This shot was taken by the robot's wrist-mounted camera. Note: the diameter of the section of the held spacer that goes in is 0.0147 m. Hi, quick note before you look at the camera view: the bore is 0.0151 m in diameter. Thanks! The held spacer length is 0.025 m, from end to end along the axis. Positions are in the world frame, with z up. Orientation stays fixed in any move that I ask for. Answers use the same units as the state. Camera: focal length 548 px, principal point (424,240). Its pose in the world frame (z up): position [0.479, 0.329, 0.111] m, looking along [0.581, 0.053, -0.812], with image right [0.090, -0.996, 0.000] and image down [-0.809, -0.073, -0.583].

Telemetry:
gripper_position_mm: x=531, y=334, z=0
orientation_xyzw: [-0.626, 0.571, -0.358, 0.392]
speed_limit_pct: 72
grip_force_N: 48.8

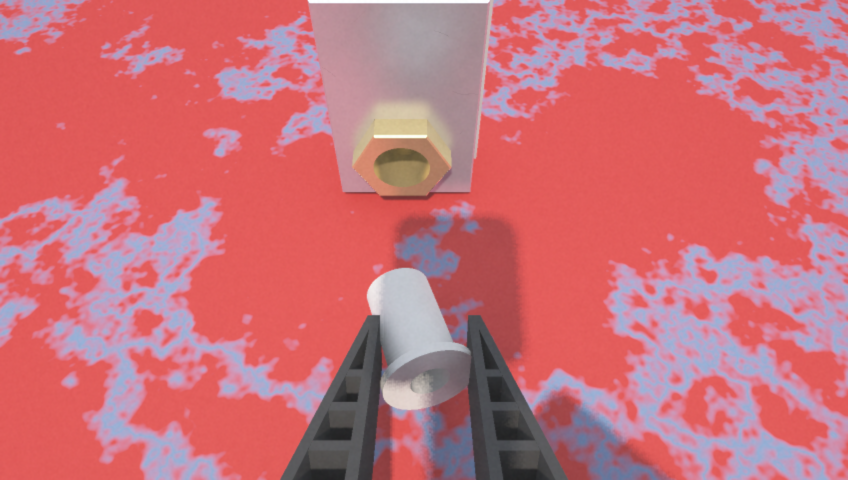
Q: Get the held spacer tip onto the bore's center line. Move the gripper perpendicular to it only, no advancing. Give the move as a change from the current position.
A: x=0, y=0, z=4
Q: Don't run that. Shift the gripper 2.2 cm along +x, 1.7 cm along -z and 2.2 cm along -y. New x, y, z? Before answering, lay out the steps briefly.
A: Now at x=531, y=334, z=0
Move by x=22, y=-22, z=-17
x: 531 + 22 = 553
y: 334 - 22 = 312
z: 0 - 17 = -17
Answer: x=553, y=312, z=-17
